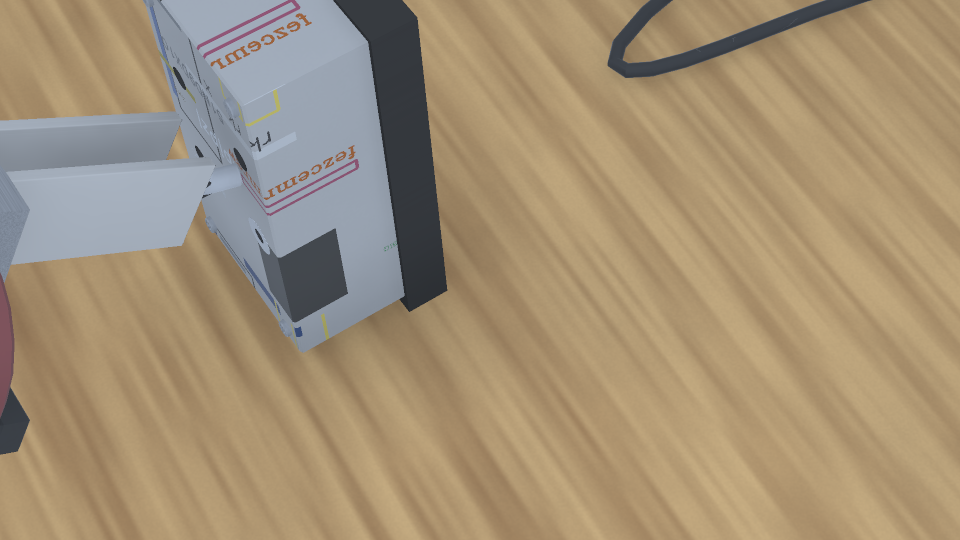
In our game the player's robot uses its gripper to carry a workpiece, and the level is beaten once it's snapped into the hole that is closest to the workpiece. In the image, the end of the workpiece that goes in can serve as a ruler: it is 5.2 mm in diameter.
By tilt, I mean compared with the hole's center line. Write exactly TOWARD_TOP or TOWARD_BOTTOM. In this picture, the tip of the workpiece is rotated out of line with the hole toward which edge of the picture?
TOWARD_BOTTOM
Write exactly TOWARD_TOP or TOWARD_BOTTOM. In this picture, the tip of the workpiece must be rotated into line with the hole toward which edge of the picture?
TOWARD_TOP
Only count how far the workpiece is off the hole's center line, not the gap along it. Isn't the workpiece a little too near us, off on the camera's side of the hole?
No
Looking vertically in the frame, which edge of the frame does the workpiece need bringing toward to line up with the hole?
The top edge
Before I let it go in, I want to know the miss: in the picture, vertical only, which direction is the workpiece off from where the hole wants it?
Down
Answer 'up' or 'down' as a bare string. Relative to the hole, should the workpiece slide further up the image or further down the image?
up
